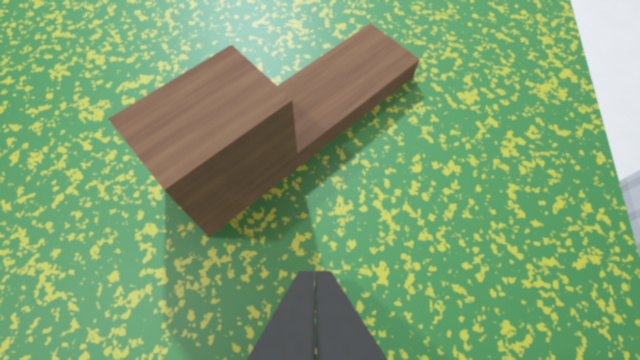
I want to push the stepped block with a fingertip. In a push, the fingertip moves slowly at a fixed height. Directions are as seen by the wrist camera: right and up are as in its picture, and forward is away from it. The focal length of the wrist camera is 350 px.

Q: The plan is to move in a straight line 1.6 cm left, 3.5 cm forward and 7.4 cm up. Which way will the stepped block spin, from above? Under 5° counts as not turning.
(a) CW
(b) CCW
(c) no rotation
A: b

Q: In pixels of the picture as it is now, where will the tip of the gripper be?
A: (284, 116)

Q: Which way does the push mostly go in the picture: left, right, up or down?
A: up
